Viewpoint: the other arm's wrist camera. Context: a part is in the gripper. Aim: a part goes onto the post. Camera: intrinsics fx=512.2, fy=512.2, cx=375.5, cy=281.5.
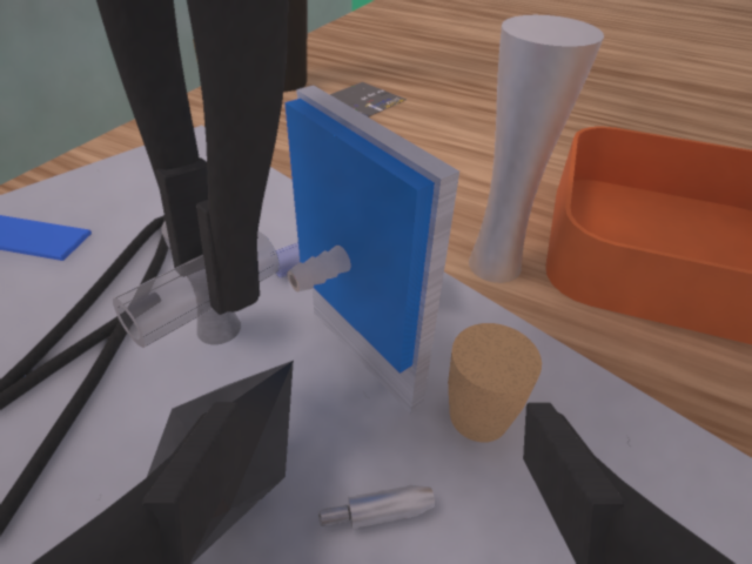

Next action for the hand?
Tilt the part's rear end 4.5 degrees toward the top of the picture and 9.1 degrees to the far side, pivoting on its leading end. Move the part 13.4 mm toward the bottom of the picture and 4.4 mm to the far side. Then push it straight on.
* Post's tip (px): (293, 281)
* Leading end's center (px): (263, 252)
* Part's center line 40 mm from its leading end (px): (155, 309)
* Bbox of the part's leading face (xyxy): [248, 230, 279, 273]
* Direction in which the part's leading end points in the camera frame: [0.66, -0.45, 0.60]
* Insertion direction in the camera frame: [0.78, -0.41, 0.47]
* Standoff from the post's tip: 6.7 mm
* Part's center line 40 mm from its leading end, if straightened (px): (146, 302)
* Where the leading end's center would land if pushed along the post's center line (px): (281, 244)
